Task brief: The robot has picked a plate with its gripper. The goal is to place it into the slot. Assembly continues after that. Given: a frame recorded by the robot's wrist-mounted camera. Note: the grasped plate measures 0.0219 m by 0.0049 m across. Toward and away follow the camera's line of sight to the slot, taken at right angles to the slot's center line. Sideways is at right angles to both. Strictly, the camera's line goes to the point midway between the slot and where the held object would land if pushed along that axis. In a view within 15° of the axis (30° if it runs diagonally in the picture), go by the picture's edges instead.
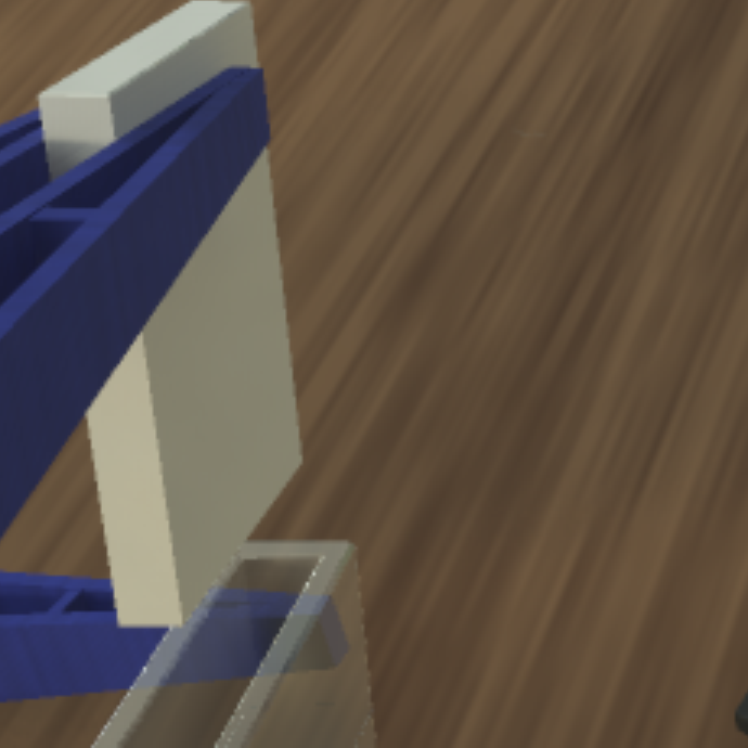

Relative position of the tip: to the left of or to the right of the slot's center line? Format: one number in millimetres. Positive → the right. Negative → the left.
0
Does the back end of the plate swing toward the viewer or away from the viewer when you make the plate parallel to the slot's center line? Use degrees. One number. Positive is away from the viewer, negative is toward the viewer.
0
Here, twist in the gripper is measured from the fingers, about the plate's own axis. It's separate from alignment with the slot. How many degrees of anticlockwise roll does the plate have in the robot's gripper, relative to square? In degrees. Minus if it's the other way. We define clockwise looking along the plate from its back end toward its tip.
0
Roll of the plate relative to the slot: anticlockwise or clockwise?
clockwise
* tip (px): [218, 539]
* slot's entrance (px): [228, 644]
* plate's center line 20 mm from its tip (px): [189, 322]
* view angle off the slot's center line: 54°
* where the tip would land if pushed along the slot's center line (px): [232, 646]
